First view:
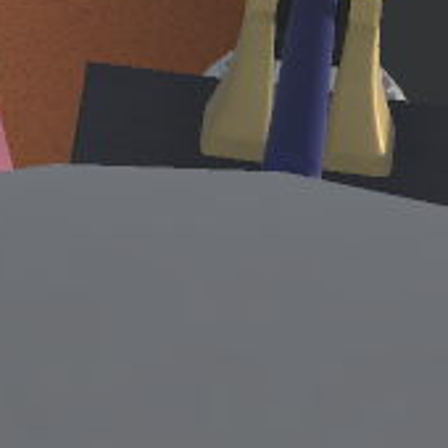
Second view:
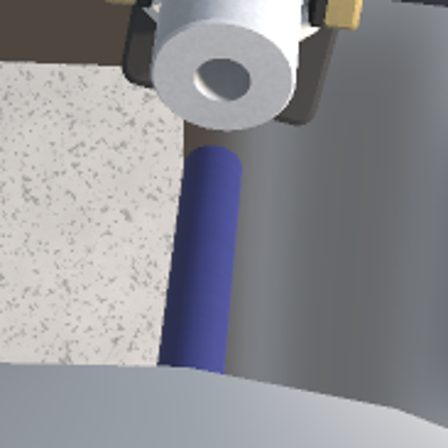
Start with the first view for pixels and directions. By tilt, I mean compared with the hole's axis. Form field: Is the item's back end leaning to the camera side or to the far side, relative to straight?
The back end leans 7.3° to the far side.
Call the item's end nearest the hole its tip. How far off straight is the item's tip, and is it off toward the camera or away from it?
7.3°, toward the camera
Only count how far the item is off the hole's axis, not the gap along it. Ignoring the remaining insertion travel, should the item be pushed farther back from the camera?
No.
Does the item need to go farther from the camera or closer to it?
Closer to the camera, by 3.7 mm.
